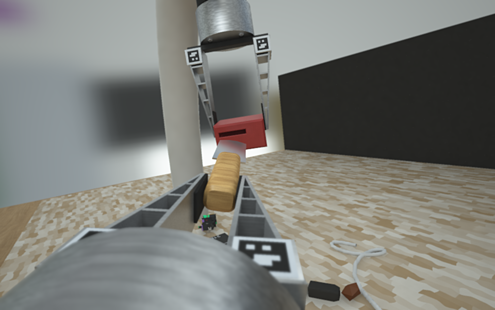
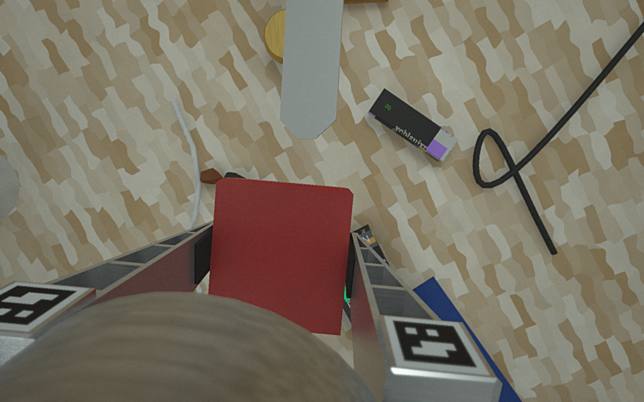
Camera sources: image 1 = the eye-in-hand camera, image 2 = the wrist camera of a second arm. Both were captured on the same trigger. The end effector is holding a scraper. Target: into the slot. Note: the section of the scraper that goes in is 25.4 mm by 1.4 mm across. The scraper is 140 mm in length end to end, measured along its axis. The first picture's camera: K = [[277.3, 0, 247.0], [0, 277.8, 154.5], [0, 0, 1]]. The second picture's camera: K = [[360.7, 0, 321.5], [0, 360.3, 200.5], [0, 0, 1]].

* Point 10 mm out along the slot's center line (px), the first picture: [231, 134]
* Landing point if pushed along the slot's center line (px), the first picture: [234, 137]
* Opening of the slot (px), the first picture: [232, 133]

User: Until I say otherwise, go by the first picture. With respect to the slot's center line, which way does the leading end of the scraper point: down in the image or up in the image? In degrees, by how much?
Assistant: 2° up

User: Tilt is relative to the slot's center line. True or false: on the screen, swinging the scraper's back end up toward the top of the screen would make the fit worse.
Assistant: False
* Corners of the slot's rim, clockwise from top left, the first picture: [218, 133], [245, 129], [246, 133], [219, 137]
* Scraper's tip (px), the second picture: [306, 138]
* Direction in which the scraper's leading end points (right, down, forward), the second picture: [-0.06, 1.00, 0.02]
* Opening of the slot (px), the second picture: [306, 184]
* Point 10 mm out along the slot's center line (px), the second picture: [308, 160]
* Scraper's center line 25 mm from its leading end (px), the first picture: [232, 146]
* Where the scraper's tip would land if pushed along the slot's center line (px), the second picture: [302, 184]
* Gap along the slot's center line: 19.3 mm

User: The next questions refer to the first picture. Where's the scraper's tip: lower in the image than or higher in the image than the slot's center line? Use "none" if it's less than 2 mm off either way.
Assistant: Lower

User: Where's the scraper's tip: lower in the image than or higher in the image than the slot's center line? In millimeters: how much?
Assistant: 4.4 mm lower

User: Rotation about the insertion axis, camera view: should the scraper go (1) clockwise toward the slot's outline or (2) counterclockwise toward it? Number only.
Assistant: 2

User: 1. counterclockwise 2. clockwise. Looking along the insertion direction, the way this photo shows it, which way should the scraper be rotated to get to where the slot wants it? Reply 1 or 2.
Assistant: 1

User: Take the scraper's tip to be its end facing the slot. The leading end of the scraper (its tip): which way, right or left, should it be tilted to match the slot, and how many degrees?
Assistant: Right, 2°

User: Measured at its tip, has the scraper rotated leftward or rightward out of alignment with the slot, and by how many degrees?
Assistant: Leftward, 2°

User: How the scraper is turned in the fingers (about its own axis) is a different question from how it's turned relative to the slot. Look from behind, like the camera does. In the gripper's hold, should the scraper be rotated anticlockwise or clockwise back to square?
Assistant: It should be rotated anticlockwise by 6 degrees.
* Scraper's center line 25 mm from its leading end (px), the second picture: [309, 79]
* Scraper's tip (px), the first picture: [233, 140]

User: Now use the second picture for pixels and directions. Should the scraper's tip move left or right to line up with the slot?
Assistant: Right

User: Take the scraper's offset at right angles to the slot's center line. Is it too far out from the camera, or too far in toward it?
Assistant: Too far out from the camera, 4.9 mm.

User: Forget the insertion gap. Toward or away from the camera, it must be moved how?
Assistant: Toward the camera
